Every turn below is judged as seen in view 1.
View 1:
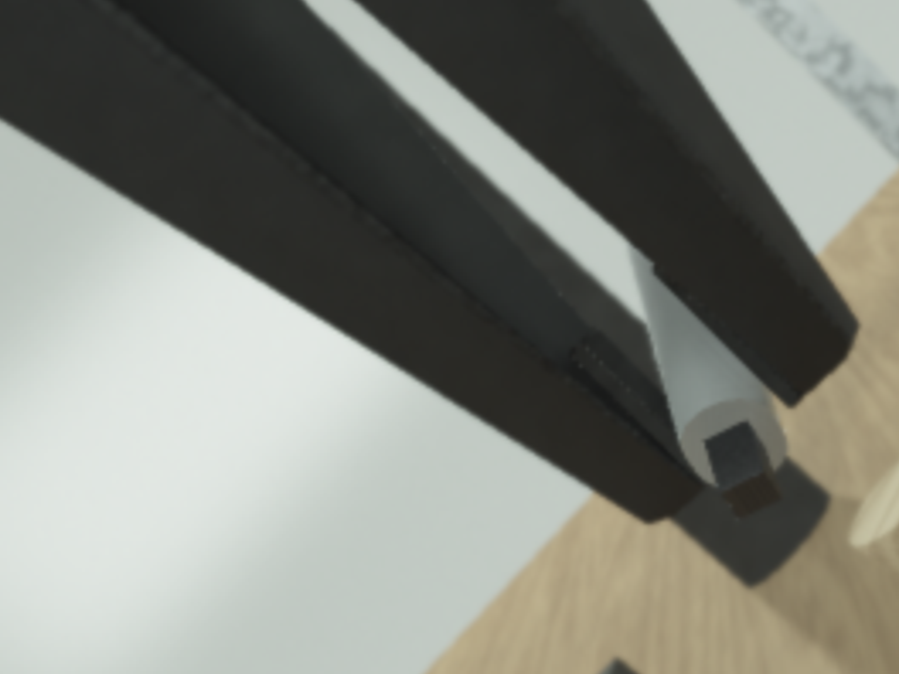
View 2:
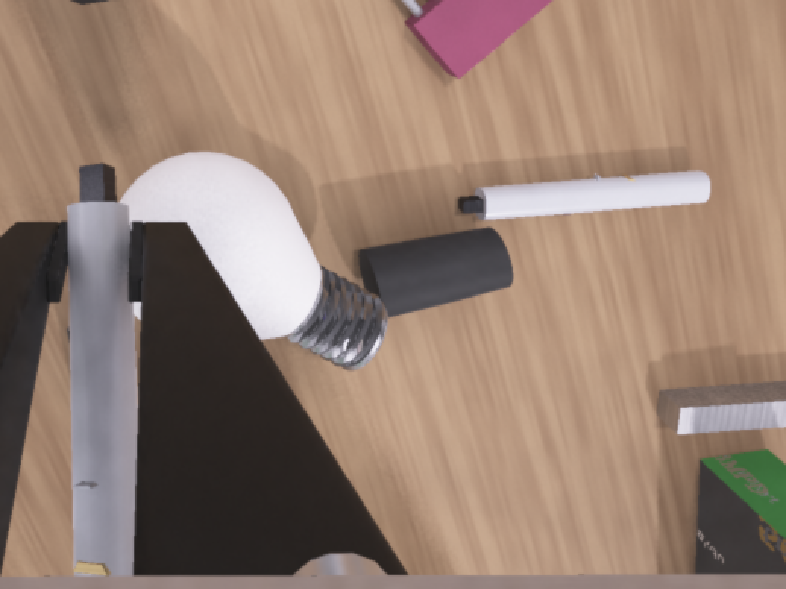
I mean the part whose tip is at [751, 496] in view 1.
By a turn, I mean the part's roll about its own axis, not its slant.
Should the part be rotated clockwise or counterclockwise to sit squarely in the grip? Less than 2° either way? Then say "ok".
Counterclockwise
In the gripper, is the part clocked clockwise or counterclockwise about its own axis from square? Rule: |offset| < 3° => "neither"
Clockwise
